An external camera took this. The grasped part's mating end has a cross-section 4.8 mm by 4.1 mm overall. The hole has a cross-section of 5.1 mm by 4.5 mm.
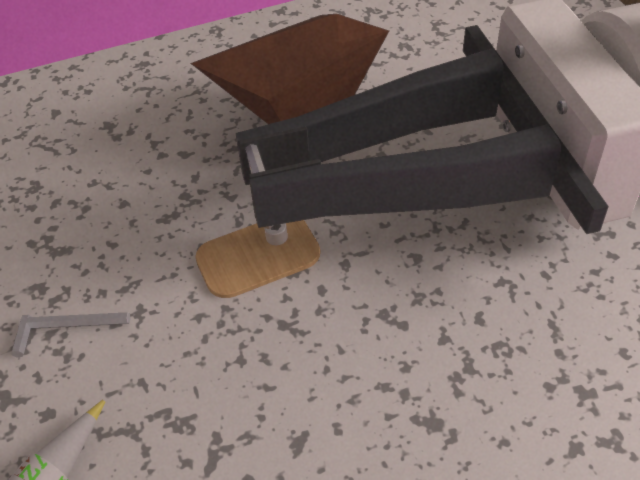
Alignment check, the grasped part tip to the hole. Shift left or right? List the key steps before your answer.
Lower end at [268, 225], hole at [275, 226]
Gap along the axis ≈ 2.4 mm
Pushed straight in, it lands at [268, 229]
Its miss has a component of 7.0 px left
Scale that way ≈ 2.53 px/mm
Offset = 7.0 / 2.53 = 2.8 mm
Final answer: right
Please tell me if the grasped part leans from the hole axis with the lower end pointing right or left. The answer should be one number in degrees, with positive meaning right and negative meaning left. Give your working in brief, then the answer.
Lower end at [268, 225]
30 mm back along its center line: [256, 171]
If it were straight, that would be at [259, 170]
The difference has a component of 3.0 px left
At about 2.76 px/mm, that's 3.0 / 2.76 = 1.1 mm
Its tail end leans asin(1.1 / 30) = 2° that way, so its lower end points right
Final answer: 2
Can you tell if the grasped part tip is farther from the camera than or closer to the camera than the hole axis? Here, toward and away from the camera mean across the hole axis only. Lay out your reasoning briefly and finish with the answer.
Lower end at [268, 225], hole at [275, 226]
Gap along the axis ≈ 2.4 mm
Pushed straight in, it lands at [268, 229]
Its miss has a component of 2.3 px closer to the camera
Scale that way ≈ 1.87 px/mm
Offset = 2.3 / 1.87 = 1.2 mm
Final answer: closer
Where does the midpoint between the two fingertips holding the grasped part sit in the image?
[246, 180]
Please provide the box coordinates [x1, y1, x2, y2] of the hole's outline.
[269, 221, 281, 230]
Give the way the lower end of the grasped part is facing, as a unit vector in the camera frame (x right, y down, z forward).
[0.09, 0.63, 0.77]
